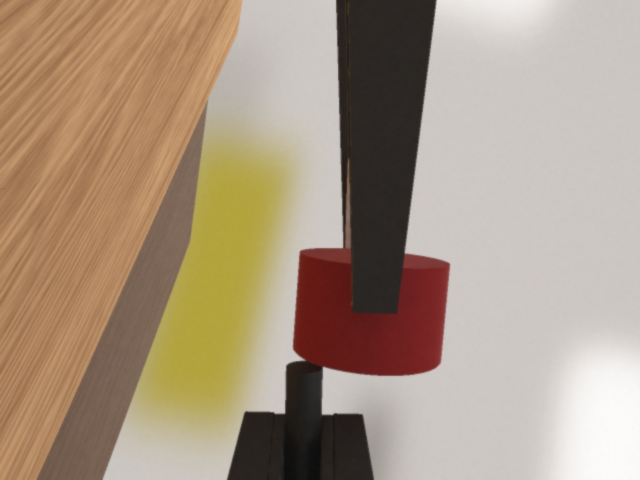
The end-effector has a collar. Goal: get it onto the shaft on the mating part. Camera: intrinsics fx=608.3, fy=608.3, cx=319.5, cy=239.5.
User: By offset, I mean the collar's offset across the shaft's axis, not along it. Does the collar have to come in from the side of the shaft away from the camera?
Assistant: Yes

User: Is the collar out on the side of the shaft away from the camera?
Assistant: Yes

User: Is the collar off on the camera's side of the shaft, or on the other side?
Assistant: the other side

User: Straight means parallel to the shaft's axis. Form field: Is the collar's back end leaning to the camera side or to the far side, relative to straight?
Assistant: The back end leans 3° to the far side.

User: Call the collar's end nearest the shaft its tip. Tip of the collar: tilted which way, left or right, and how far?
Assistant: 3° to the left

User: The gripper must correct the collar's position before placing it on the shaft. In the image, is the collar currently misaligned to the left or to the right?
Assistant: To the right

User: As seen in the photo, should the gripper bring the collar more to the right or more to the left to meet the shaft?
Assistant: It should bring it more to the left.

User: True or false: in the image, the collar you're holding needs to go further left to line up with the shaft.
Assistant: True
